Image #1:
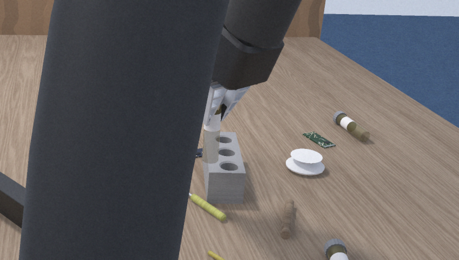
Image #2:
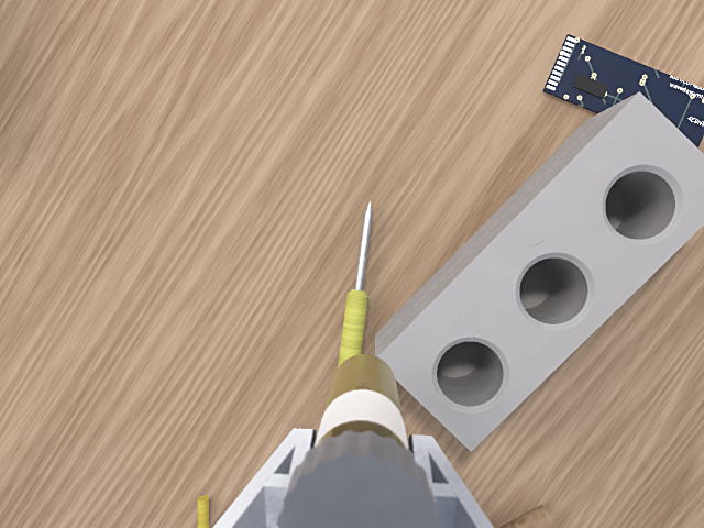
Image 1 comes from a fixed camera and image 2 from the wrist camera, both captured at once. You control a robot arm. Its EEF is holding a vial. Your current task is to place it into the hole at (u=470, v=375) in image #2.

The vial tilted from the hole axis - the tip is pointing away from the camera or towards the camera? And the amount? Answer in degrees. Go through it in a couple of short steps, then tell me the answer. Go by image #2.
If it were straight, the vial would be seen about 17° from end-on
It's seen about 15° from end-on
Its back end leans 17 - 15 = 2° towards the camera, so its tip points away from the camera
Answer: 2° away
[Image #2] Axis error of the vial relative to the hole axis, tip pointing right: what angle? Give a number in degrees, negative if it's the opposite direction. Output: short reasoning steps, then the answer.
Tip at [364, 384]
50 mm back along its center line: [361, 447]
If it were straight, that would be at [358, 454]
The difference has a component of 5.0 px right
At about 4.8 px/mm, that's 5.0 / 4.8 = 1.0 mm
Its back end leans asin(1.0 / 50) = 1° that way, so its tip points left
Answer: -1
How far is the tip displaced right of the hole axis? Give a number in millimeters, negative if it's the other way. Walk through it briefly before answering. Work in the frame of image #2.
Tip at [364, 384], hole at [470, 375]
Gap along the axis ≈ 18.4 mm
Pushed straight in, it lands at [365, 368]
Its miss has a component of 98.7 px left
Scale that way ≈ 2.98 px/mm
Offset = 98.7 / 2.98 = 33.1 mm
Answer: -33.1
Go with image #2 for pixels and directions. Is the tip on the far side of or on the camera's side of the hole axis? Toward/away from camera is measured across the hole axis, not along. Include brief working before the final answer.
Image #2: tip at [364, 384], hole at [470, 375]
Image #1: tip at [210, 160], hole at [229, 165]
Let g be the gap along the axis, d the offset away from image #2's camera, and s the offset to the right in image #2
s ≈ -33.1 mm
In image #2 it looks -14.1 mm out along the axis: 0.31 g + 0.91 d + 0.27 s = -14.1
In image #1 it looks 4.2 mm out along the axis: 0.89 g - 0.17 d + 0.43 s = 4.2
Solving: g = 18.4 mm, d = -12.0 mm
Answer: Camera's side
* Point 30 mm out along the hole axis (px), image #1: [231, 144]
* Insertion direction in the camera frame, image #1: [-0.08, 0.91, 0.40]
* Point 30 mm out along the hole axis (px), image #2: [490, 405]
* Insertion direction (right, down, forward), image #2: [0.05, -0.06, 1.00]
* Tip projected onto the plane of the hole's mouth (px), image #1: [209, 174]
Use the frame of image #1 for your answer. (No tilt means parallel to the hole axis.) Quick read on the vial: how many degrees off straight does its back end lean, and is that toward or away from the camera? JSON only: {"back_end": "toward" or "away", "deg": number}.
{"back_end": "away", "deg": 2}
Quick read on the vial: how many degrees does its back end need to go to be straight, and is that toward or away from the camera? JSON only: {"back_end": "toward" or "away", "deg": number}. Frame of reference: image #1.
{"back_end": "toward", "deg": 2}
